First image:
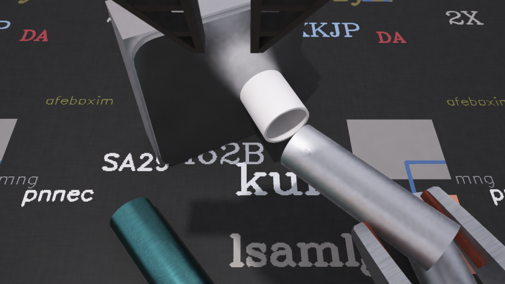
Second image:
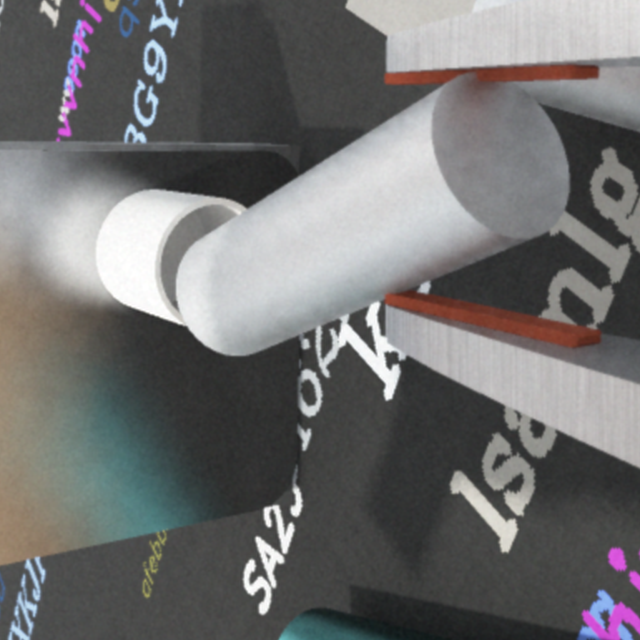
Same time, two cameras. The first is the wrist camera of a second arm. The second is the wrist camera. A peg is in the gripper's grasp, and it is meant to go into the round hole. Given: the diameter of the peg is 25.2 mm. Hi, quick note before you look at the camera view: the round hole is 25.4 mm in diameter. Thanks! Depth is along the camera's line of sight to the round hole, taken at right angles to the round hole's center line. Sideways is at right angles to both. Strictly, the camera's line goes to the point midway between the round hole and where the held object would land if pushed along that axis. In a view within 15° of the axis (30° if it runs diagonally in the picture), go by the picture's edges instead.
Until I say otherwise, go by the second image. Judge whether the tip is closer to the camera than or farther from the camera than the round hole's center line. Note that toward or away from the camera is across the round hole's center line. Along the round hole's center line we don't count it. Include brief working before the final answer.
The second image: tip at [233, 292], round hole at [213, 263]
The first image: tip at [296, 144], round hole at [286, 125]
Let g be the gap along the axis, d the offset away from the second image's camera, and s the offset downward in the second image
s ≈ 4.7 mm
In the second image it looks 5.2 mm out along the axis: 0.5 g + 0.86 d - 0.02 s = 5.2
In the first image it looks 11.0 mm out along the axis: 0.87 g + 0.37 d - 0.31 s = 11.0
Solving: g = 15.5 mm, d = -2.9 mm
=> closer

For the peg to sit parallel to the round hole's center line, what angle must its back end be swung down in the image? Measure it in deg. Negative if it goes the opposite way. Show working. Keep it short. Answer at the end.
Tip at [233, 292]
50 mm back along its center line: [373, 219]
If it were straight, that would be at [389, 335]
The difference has a component of 107.9 px up in the image
At about 6.19 px/mm, that's 107.9 / 6.19 = 17.4 mm
Its back end leans asin(17.4 / 50) = 20° that way, so its tip points down in the image
=> +20

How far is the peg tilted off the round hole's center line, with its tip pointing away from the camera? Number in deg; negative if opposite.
+7
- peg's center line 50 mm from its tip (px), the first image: [379, 203]
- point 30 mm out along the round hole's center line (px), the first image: [315, 167]
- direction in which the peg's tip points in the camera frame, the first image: [-0.74, -0.55, 0.39]
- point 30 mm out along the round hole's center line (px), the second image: [290, 282]
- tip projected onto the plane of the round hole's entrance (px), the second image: [196, 282]
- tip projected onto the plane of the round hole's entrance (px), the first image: [281, 123]
